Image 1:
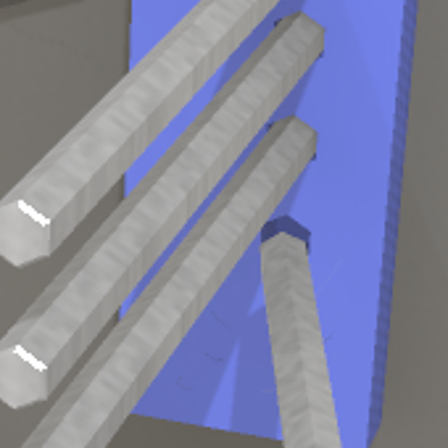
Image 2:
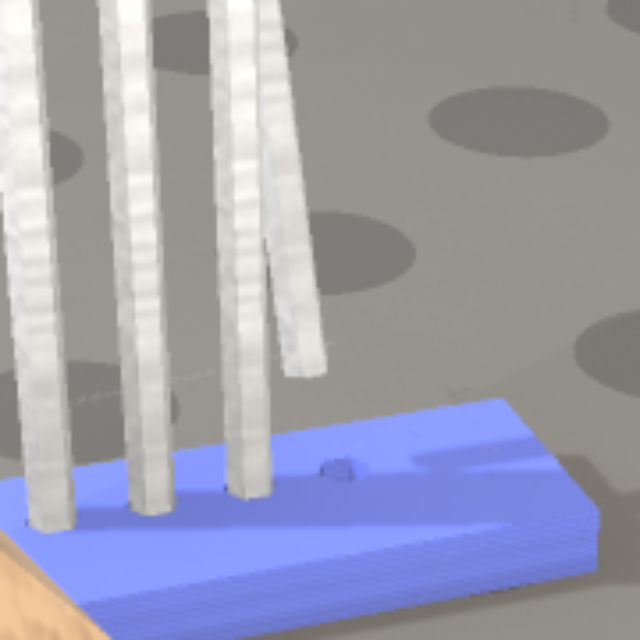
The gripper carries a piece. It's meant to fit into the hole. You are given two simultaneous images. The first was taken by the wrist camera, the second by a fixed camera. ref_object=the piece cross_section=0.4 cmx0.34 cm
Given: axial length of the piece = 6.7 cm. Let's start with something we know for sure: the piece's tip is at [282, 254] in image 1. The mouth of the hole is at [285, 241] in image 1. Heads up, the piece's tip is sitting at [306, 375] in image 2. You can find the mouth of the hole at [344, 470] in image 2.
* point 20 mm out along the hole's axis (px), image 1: [216, 342]
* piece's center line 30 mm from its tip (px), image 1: [310, 434]
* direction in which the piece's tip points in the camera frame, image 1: [0.00, -0.39, 0.92]
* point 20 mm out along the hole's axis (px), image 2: [341, 250]
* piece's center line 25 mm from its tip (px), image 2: [265, 65]
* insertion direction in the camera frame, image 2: [-0.04, 0.79, 0.61]
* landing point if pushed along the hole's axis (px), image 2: [308, 465]
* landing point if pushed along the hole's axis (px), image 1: [309, 214]

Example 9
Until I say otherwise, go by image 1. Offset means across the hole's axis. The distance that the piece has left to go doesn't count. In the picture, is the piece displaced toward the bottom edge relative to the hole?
No

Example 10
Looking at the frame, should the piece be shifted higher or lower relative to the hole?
Lower

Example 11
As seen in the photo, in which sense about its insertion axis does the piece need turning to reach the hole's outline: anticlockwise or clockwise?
clockwise

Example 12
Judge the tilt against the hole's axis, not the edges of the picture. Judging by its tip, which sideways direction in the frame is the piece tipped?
Left

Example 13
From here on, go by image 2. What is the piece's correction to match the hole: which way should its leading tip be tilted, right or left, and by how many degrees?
Left, 6.6 degrees

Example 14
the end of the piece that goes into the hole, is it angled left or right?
right

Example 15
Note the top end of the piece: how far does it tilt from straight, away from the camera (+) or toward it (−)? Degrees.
16.6°

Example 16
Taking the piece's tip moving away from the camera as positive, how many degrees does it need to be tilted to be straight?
16.6°
